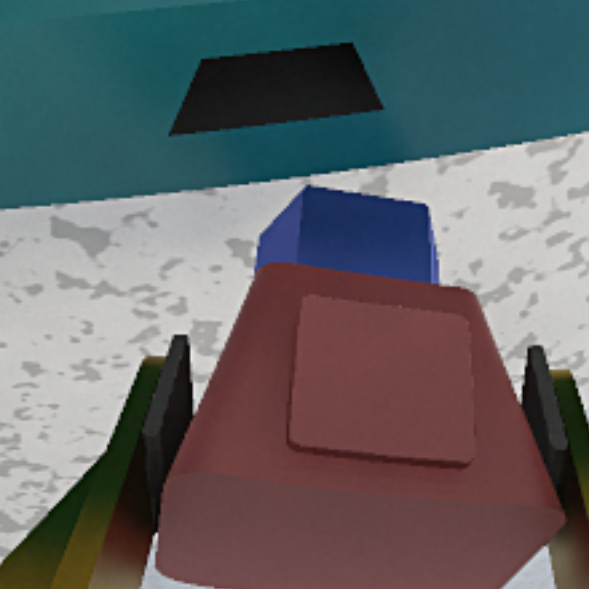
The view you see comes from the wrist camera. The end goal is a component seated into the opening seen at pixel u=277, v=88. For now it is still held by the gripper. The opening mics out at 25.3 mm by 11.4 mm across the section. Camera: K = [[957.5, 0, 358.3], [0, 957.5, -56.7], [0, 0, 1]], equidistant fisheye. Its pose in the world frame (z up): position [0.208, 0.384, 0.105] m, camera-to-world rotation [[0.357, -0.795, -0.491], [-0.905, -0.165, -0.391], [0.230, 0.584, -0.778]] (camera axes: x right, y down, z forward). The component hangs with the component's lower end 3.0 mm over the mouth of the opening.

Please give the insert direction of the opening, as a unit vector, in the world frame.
[0.00, 0.00, -1.00]
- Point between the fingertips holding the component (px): (356, 394)
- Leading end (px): (358, 219)
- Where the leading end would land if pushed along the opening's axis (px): (353, 201)

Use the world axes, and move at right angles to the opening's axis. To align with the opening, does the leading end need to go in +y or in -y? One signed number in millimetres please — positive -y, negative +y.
-16

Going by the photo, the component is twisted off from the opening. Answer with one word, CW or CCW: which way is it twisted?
CW
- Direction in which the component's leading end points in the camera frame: [0.03, -0.53, 0.85]

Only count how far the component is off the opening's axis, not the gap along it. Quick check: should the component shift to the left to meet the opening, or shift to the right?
It should shift to the left.

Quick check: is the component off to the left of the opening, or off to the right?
It's off to the right.

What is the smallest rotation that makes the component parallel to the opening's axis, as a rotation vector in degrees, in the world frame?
[16, 1, 0]

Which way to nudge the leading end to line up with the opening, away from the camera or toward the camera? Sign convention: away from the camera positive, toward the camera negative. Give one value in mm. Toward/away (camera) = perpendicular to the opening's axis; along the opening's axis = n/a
-24

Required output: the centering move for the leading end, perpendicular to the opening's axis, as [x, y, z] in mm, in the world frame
[18.2, 16.2, 0.0]

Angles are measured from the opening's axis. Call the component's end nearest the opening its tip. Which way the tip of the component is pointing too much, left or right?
It points too much to the right.

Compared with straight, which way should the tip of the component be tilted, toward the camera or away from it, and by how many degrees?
Toward the camera, 7°

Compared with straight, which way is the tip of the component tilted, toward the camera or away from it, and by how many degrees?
Away from the camera, 7°
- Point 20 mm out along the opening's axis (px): (313, 231)
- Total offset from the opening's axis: 24 mm
